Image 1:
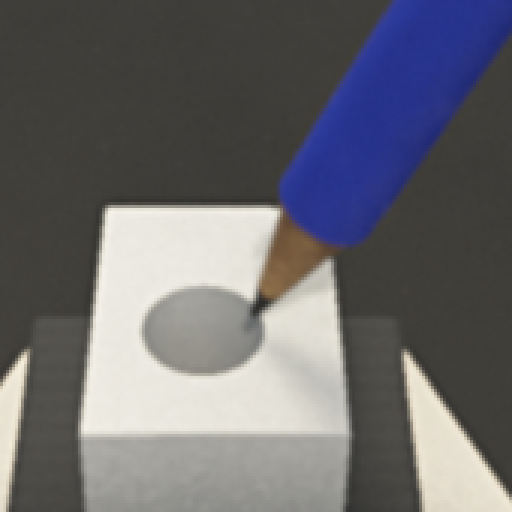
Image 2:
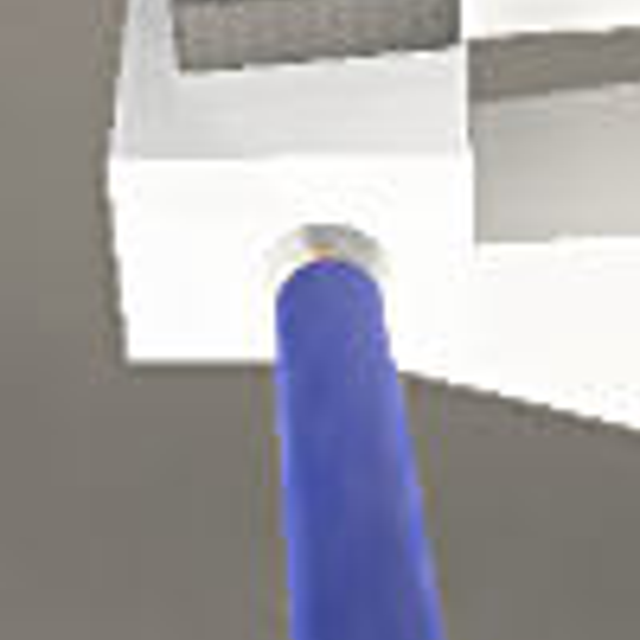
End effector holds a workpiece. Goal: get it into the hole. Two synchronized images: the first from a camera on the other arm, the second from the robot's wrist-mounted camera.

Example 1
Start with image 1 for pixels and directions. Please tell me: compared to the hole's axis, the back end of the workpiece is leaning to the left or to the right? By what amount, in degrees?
right, 23 degrees
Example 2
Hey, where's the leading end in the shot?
(254, 314)
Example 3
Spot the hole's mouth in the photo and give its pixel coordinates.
(202, 329)
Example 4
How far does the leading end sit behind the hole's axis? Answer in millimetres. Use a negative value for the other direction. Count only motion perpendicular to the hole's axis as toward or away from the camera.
0
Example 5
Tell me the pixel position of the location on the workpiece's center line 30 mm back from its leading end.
(429, 50)
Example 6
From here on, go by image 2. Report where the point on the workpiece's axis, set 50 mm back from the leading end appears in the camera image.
(356, 544)
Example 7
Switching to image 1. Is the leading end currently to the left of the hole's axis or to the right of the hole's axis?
right
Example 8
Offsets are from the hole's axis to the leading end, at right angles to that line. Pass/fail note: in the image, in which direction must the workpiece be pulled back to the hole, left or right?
Left
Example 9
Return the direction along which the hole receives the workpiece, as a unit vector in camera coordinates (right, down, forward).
[-0.01, 0.84, 0.54]
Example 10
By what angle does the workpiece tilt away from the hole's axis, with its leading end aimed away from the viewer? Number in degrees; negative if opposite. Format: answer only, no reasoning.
+4
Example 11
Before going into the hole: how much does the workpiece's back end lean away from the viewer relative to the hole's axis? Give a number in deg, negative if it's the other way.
-4
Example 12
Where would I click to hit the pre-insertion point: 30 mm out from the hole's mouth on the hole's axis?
(202, 22)
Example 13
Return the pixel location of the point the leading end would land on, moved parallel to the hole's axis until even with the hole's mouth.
(253, 327)
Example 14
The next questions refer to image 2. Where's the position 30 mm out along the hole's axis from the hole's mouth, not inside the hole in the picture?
(318, 580)
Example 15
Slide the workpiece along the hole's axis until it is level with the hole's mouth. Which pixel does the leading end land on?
(321, 231)
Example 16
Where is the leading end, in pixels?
(321, 244)
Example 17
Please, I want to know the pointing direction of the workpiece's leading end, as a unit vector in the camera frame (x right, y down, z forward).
[-0.08, -0.30, 0.95]
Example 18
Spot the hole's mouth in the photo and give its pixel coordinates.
(327, 272)
